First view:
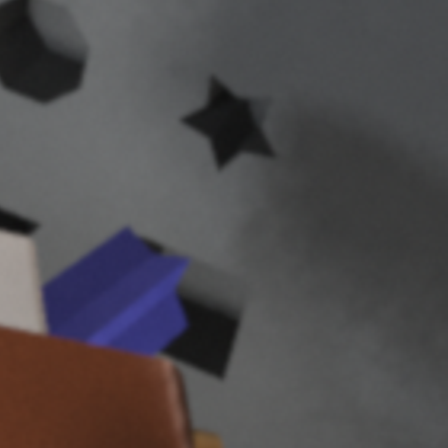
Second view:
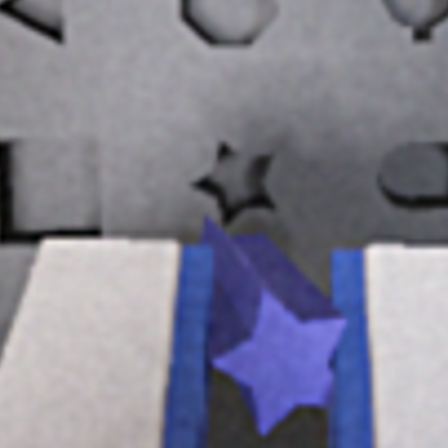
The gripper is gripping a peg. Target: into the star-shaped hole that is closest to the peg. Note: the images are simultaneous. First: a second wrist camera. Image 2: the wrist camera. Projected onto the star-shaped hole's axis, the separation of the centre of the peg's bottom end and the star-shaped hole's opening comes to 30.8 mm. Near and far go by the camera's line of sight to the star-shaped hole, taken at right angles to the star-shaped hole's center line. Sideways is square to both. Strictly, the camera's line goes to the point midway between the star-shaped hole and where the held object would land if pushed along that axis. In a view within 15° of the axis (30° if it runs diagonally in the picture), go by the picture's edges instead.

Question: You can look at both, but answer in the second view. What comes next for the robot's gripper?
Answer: Tilt the peg's tail end 9 degrees left and 3 degrees down in the image, pivoting on its tip. Twist it 4 degrees counterclockwise, as seen from its tail end. Shift the peg 3 mm up in the image. Then push it straight in.
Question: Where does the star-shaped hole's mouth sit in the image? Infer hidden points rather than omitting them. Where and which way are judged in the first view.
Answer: (231, 124)
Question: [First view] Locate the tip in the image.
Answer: (142, 283)
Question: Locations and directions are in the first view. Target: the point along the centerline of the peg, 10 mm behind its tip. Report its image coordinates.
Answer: (93, 321)
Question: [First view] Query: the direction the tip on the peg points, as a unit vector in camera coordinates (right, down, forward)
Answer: [0.47, -0.20, 0.86]
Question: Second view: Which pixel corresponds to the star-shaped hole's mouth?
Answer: (236, 183)
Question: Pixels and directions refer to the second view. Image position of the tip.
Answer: (220, 263)
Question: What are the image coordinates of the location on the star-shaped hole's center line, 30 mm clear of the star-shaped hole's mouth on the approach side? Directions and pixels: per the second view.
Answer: (216, 225)
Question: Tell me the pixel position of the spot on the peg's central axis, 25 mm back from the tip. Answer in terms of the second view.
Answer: (246, 303)
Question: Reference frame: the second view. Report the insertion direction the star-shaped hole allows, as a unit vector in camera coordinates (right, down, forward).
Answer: [0.04, -0.01, 1.00]
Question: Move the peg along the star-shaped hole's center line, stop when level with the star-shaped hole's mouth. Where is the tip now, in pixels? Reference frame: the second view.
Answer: (240, 214)
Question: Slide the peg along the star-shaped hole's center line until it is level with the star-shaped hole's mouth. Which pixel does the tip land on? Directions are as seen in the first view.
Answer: (266, 135)
